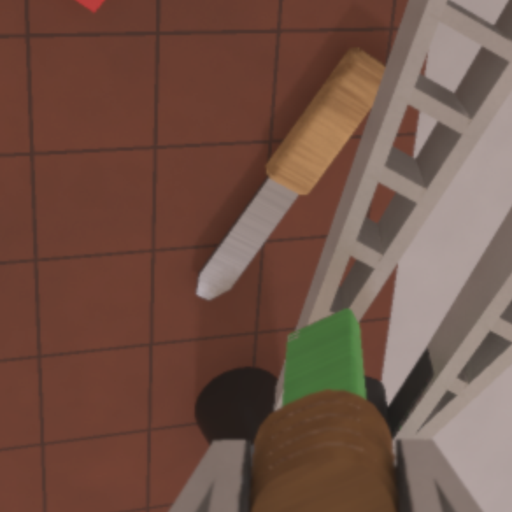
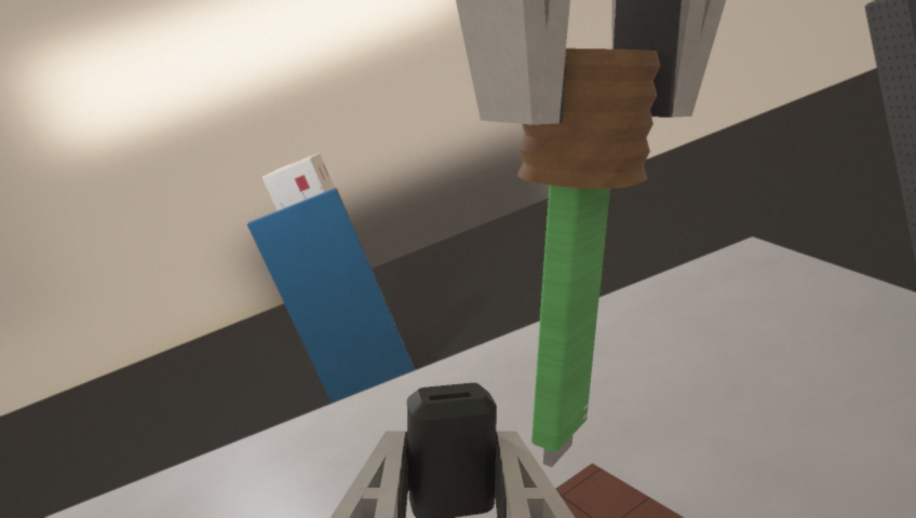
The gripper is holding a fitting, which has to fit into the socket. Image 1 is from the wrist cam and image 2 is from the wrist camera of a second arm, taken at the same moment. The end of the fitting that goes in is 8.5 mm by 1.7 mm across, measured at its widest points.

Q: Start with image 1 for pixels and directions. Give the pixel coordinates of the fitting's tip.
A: [323, 322]
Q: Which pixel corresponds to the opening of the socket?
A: [351, 451]
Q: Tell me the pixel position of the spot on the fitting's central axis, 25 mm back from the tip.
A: [323, 377]
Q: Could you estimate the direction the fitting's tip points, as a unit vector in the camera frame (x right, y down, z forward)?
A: [0.01, -0.24, 0.97]
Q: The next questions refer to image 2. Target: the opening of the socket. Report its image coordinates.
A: [450, 396]
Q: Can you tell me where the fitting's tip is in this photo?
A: [557, 454]
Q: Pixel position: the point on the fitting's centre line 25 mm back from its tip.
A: [569, 325]
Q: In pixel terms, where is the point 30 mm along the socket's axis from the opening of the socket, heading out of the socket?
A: [450, 259]
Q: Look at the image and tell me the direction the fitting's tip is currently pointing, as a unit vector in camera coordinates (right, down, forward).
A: [-0.02, 0.95, 0.31]
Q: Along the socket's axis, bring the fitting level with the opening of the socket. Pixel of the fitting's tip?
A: [557, 455]
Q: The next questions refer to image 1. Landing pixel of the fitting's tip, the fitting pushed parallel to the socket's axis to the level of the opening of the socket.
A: [323, 321]
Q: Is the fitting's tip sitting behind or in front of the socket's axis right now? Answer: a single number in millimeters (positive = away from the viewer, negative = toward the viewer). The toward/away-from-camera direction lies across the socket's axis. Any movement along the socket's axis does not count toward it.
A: -28.7
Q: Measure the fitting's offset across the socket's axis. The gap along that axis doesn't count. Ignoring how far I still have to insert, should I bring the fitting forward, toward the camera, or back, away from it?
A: I should bring it back.
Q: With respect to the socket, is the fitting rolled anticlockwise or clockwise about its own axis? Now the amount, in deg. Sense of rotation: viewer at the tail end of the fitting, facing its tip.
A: 44 deg anticlockwise
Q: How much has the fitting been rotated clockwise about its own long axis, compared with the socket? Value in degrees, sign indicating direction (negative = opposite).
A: -44
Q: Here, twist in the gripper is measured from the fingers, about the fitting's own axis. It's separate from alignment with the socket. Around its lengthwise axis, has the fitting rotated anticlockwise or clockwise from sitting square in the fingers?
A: Anticlockwise
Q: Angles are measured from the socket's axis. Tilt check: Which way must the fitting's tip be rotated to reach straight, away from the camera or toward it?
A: The tip must be rotated 2° toward the camera.
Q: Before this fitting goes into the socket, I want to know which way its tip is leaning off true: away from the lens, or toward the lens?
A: Away from the lens
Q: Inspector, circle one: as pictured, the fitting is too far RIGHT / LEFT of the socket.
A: Left
